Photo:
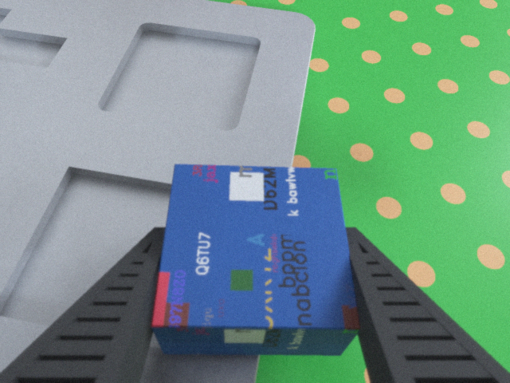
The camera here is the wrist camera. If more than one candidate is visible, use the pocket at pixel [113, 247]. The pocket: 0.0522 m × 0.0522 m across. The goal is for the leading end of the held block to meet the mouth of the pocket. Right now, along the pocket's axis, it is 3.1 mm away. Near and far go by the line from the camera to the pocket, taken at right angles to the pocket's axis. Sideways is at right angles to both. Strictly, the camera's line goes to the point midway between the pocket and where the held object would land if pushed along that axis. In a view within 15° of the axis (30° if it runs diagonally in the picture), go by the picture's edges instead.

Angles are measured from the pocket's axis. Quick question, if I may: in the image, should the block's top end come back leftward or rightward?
It should come back 3° leftward.
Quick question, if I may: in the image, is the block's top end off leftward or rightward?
It is off 3° rightward.
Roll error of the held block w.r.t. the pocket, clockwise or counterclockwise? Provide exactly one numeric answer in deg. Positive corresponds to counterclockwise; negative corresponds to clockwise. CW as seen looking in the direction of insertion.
+11
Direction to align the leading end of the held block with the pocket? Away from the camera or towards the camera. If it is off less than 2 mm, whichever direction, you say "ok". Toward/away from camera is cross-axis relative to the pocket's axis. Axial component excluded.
Away
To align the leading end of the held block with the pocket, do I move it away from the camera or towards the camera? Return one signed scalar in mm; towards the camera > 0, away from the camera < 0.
-24.5
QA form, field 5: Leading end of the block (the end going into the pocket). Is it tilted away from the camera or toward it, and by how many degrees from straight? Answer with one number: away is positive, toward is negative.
-3°
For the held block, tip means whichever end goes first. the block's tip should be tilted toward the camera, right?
no
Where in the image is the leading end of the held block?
(252, 273)
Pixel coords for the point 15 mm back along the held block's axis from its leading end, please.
(255, 248)
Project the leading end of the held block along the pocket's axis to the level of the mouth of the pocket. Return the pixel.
(252, 277)
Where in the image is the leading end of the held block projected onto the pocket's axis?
(110, 242)
